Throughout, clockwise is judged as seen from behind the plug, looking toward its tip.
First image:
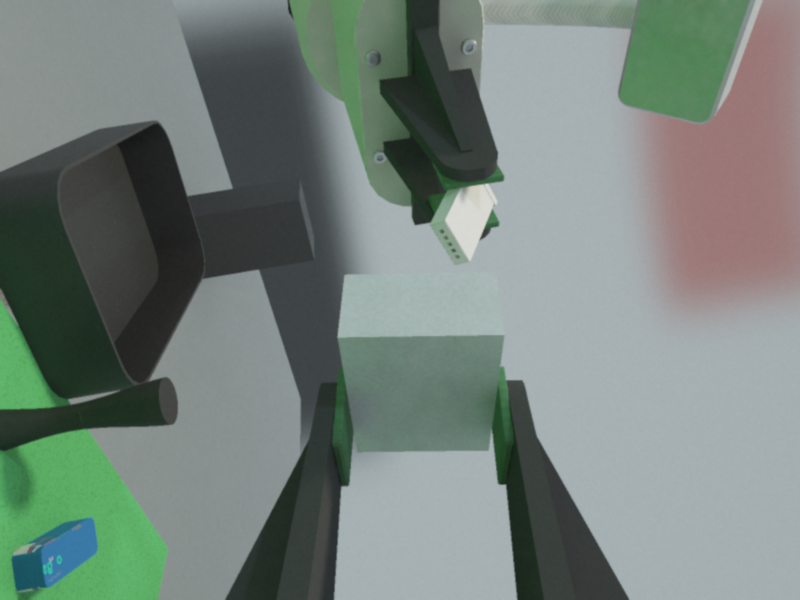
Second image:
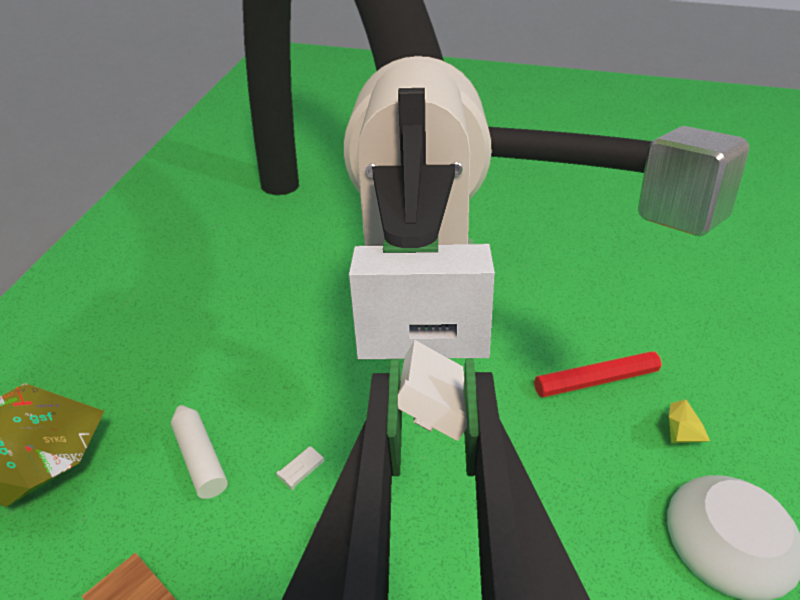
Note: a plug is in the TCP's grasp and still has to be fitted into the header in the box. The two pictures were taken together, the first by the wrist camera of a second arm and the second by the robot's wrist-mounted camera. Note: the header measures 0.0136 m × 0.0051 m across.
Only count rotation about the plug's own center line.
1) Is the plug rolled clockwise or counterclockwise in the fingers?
Clockwise

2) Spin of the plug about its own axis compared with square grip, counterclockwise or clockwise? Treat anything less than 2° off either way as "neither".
Clockwise
